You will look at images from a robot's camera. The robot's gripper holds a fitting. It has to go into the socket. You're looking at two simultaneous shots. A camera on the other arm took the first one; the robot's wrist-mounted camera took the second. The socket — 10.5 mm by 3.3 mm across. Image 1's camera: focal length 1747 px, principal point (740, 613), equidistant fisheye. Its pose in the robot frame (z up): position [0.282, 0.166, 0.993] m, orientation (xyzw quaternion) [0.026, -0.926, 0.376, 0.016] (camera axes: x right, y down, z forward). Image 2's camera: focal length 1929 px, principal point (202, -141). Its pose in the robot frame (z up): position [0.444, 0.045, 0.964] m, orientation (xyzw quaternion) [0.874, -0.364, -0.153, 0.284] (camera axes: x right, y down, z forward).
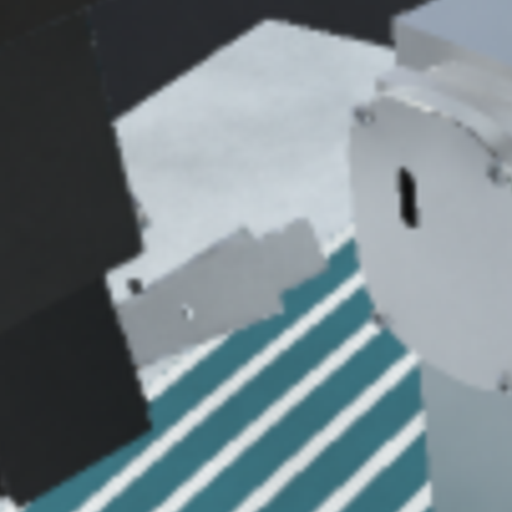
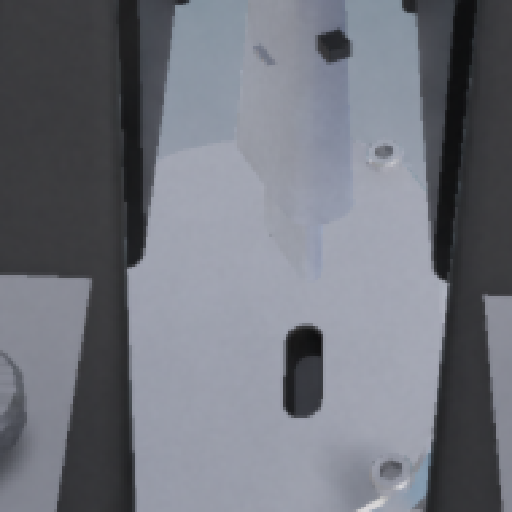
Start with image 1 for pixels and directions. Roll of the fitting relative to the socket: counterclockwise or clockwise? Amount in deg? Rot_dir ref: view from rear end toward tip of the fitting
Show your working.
Across its tip, its midline runs from (305, 216) to (326, 268)
Matched to the socket, that would run from (312, 219) to (320, 265)
So it's rolled about 29° counterclockwise
Answer: 29° counterclockwise
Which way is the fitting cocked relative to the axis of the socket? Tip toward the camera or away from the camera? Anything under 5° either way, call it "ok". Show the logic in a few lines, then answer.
If it were straight, the fitting would be seen about 58° from end-on
It's seen about 69° from end-on
Its rear end leans 69 - 58 = 11° away from the camera, so its tip points toward the camera
Answer: toward
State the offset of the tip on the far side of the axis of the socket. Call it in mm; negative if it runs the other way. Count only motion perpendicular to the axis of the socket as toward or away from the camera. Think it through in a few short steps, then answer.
Image 1: tip at (316, 242), socket at (407, 198)
Image 2: tip at (291, 249), socket at (303, 370)
Let g be the gap along the axis, d the offset away from image 1's camera, and s the offset downward in image 1
s ≈ -1.5 mm
In image 1 it looks 15.2 mm out along the axis: 0.82 g + 0.57 d = 15.2
In image 2 it looks 1.9 mm across the axis (right is positive): 0.89 d - 0.45 s = 1.9
Solving: g = 17.6 mm, d = 1.4 mm
Answer: +1.4
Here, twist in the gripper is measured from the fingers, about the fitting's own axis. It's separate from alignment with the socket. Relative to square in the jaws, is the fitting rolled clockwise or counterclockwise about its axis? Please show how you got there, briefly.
Across its tip, its midline runs from (305, 216) to (326, 268)
Square in the fingers, that would run from (312, 219) to (320, 265)
So it's rolled about 29° counterclockwise
Answer: counterclockwise
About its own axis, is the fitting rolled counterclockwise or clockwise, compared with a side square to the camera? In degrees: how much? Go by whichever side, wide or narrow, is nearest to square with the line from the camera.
Hard to tell from this view: probably between 15° clockwise and 20° counterclockwise. I'd look again from closer, or from another side.
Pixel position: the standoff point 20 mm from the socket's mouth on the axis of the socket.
(313, 255)
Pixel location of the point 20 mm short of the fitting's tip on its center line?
(202, 299)
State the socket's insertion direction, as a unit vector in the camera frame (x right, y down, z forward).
[0.60, -0.55, 0.58]
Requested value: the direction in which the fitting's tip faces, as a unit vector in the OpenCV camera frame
[0.74, -0.49, 0.45]
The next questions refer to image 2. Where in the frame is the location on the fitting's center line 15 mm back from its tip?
(294, 125)
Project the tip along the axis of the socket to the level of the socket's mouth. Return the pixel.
(323, 371)
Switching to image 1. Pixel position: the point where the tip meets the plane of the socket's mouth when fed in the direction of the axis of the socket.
(399, 193)
